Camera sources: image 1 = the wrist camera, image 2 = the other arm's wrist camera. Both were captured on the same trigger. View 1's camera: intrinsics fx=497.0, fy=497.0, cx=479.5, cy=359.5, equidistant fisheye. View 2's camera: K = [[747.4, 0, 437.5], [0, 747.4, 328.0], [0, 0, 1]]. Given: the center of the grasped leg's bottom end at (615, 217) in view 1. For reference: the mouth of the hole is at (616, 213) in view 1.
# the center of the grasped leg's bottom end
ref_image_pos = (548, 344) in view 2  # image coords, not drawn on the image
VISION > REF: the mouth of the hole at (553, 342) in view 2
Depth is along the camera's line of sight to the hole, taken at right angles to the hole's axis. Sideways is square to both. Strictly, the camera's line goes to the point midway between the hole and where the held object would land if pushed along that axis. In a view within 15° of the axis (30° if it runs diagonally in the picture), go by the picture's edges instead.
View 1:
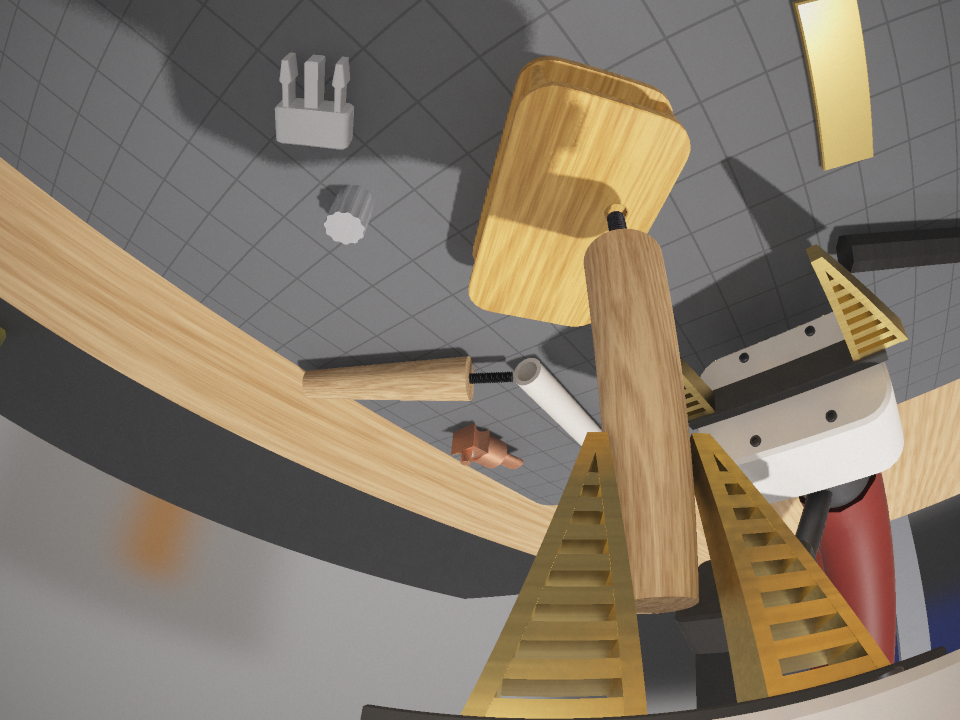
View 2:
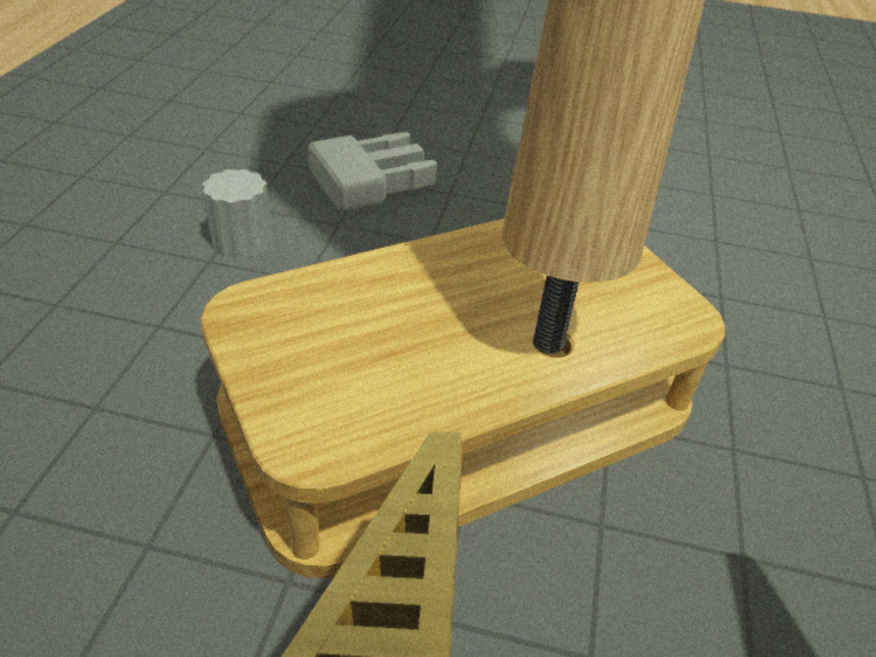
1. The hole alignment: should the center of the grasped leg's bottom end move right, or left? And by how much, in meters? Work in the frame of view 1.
0.0005 m right
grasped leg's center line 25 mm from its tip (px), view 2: (573, 230)
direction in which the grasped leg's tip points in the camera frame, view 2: [-0.08, 0.78, 0.62]

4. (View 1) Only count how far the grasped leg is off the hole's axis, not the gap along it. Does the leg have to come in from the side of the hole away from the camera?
Yes

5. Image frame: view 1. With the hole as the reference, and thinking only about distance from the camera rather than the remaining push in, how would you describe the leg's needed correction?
Closer to the camera
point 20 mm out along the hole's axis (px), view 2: (573, 257)
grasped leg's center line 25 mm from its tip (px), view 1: (624, 266)
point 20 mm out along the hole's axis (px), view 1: (625, 254)
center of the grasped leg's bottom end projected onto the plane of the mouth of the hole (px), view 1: (615, 217)
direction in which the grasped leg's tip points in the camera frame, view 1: [0.10, -0.77, 0.63]
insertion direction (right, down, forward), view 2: [-0.06, 0.74, 0.67]
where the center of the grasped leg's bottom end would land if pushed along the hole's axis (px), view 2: (547, 345)

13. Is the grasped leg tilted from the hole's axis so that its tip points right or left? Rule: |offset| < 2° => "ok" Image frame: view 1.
ok

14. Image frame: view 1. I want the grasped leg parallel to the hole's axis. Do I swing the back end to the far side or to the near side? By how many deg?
4° to the far side
